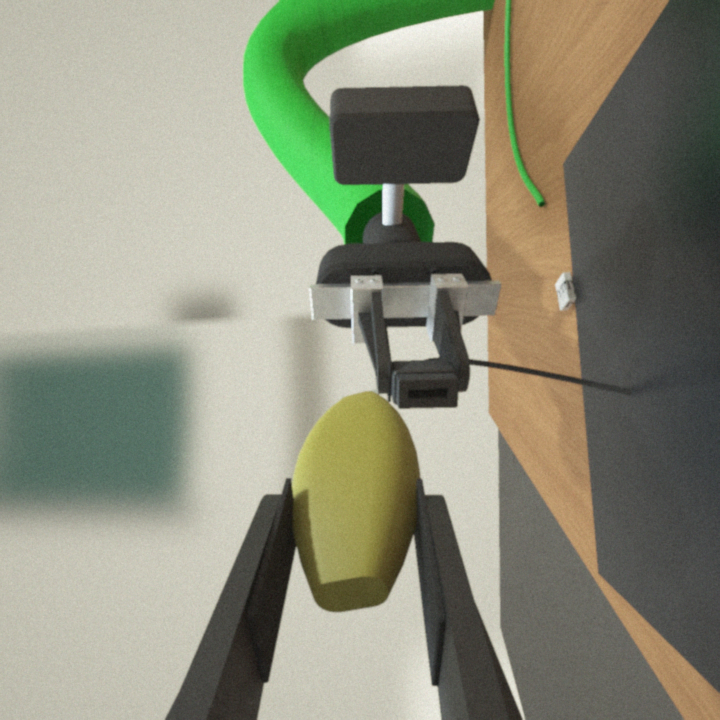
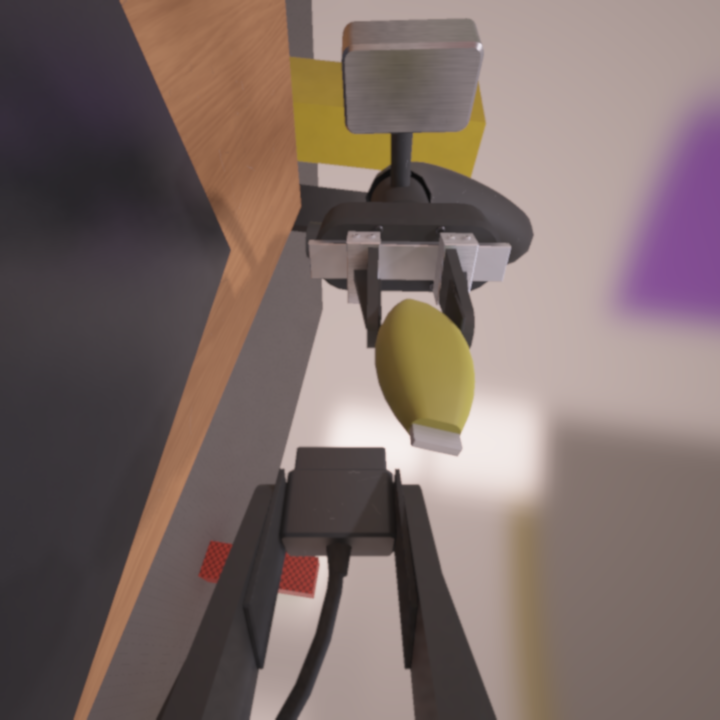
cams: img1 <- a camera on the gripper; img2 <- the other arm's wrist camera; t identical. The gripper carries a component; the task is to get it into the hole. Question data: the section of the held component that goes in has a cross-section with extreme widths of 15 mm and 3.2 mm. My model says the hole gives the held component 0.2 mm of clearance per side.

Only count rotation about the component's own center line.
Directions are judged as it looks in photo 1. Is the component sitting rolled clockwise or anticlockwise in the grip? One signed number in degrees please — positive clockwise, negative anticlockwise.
-16

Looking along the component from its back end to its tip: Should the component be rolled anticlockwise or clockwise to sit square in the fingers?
Clockwise
